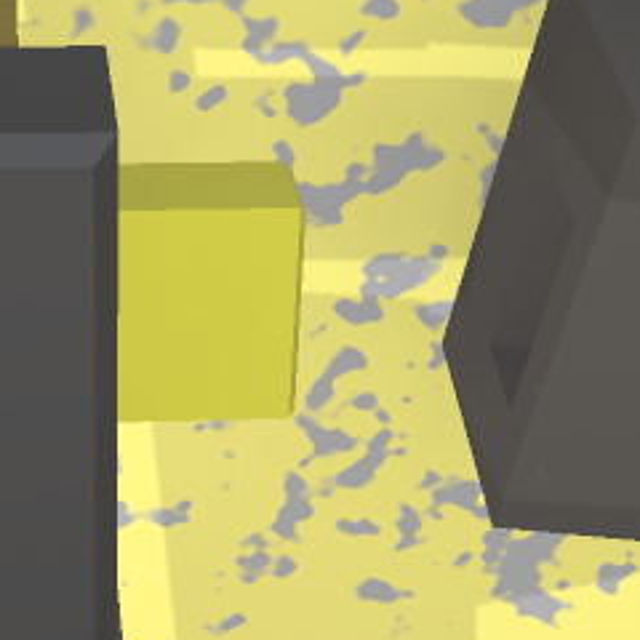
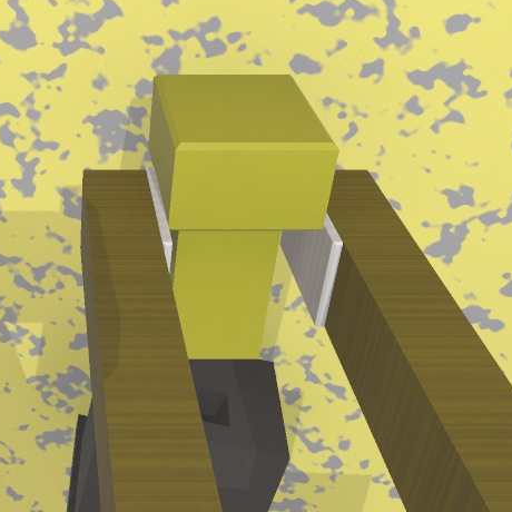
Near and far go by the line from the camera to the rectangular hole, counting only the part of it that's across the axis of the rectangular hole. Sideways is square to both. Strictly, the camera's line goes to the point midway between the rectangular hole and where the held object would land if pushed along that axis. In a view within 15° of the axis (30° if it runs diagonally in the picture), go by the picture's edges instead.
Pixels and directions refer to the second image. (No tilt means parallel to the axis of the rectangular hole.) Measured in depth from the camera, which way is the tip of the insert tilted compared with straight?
Away from the camera
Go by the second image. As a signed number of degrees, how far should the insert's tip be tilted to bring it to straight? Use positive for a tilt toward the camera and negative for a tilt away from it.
+3°
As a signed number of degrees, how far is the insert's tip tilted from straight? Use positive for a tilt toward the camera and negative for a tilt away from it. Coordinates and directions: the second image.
-3°
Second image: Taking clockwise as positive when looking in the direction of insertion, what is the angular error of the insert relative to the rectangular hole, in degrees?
-8°
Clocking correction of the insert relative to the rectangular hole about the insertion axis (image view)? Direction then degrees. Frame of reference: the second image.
CW 8 deg
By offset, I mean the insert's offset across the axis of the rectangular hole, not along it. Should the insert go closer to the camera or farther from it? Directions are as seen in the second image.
Farther
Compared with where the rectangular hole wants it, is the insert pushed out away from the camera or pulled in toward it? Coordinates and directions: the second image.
Pulled in
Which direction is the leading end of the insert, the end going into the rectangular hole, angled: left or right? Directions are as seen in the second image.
right
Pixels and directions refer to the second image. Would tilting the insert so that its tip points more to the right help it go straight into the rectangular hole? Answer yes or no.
no
